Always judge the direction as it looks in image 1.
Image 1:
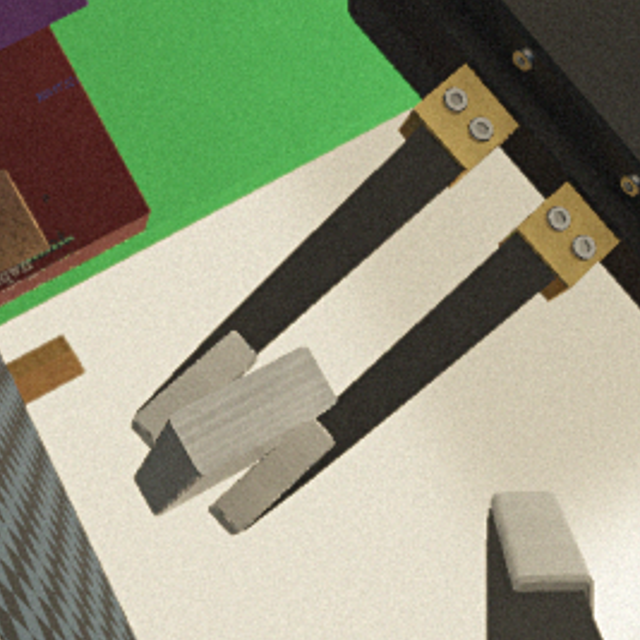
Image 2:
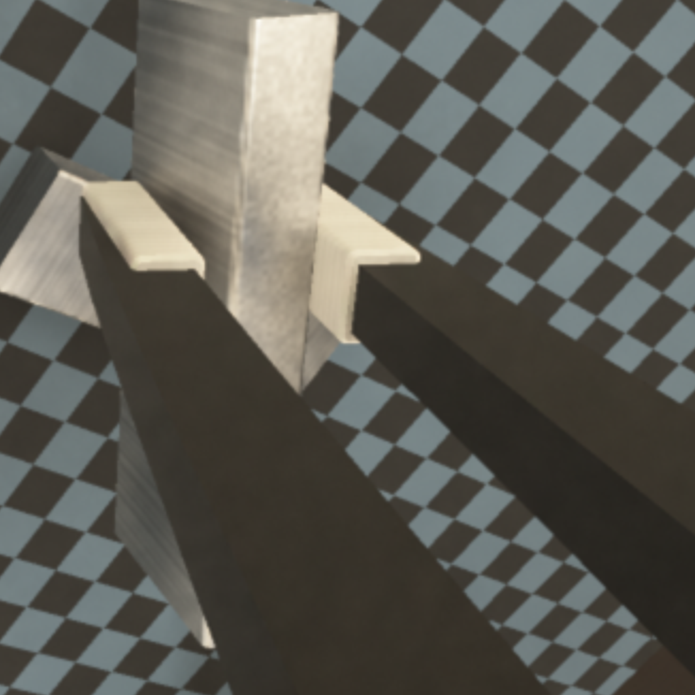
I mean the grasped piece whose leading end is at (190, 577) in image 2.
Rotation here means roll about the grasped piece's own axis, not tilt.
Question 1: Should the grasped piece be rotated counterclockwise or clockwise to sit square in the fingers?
Counterclockwise
